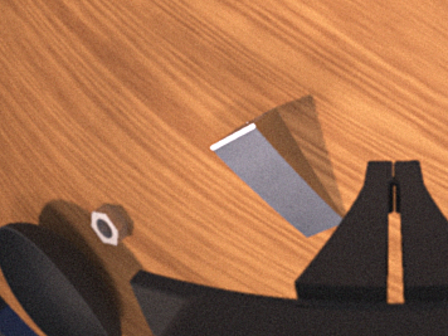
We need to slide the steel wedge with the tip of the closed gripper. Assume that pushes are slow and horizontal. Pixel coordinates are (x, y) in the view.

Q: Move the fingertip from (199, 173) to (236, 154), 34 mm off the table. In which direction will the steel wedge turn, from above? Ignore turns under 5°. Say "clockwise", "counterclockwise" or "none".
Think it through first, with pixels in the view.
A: In the view, it goes mostly right.
The center of mass is at (274, 167). Projected to the push's height, it's at (266, 178).
The push's line passes above the center of mass.
Pushing right, above the center of mass, turns it clockwise.
Answer: clockwise
